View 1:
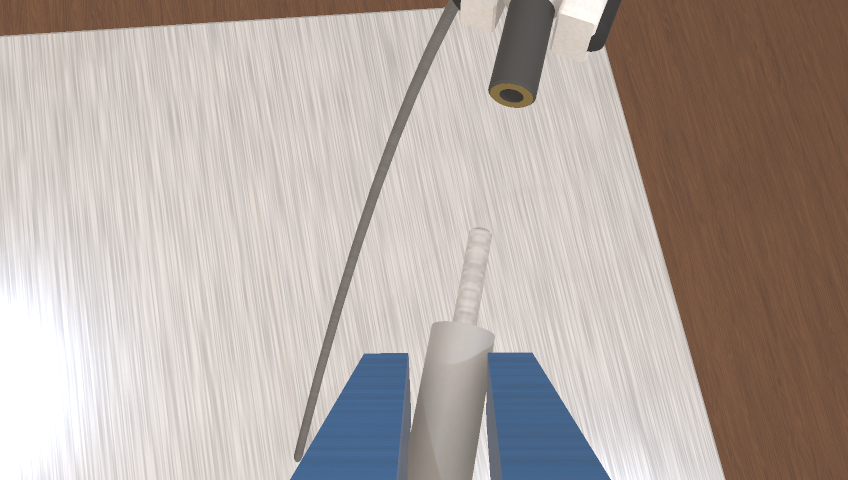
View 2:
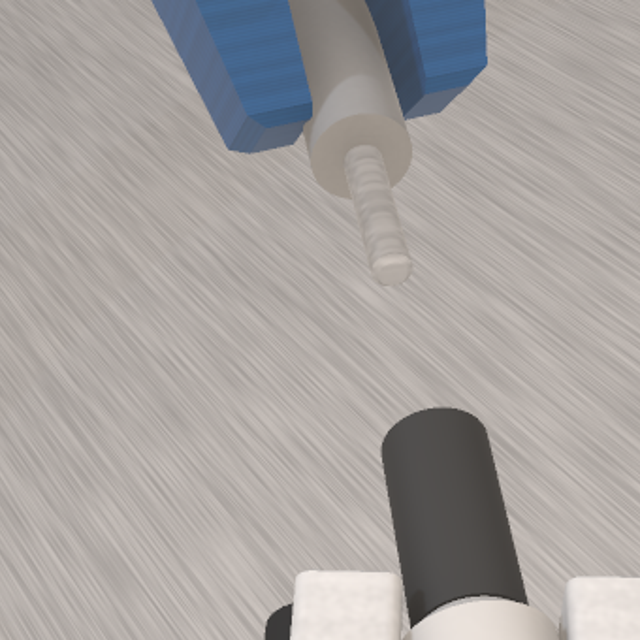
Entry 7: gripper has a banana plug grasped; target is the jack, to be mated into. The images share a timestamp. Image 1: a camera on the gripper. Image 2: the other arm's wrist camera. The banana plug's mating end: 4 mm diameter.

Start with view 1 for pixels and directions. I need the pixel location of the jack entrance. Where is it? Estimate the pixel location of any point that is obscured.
[511, 95]
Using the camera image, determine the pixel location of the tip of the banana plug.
[481, 230]
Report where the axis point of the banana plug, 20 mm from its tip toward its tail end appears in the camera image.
[461, 343]
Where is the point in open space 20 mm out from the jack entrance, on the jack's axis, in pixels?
[487, 196]
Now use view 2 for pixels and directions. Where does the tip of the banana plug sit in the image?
[393, 274]
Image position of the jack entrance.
[433, 443]
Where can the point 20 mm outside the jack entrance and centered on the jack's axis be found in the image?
[401, 284]
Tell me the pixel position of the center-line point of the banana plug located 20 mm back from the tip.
[358, 145]
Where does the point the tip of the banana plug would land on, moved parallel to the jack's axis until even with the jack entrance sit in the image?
[432, 468]
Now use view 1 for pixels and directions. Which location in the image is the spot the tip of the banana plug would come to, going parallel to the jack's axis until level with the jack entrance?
[510, 104]
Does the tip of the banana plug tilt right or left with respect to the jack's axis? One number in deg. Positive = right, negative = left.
-3
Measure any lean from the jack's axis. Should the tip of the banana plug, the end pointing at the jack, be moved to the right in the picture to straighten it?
Yes
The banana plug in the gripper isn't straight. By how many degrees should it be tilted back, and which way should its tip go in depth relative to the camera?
2°, tip toward the camera
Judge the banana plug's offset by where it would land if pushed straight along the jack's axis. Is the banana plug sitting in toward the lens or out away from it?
out
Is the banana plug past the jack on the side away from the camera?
Yes
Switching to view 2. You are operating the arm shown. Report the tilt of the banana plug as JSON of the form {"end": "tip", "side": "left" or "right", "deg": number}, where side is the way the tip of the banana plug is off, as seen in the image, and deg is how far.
{"end": "tip", "side": "right", "deg": 2}
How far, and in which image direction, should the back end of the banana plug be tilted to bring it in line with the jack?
2° to the right
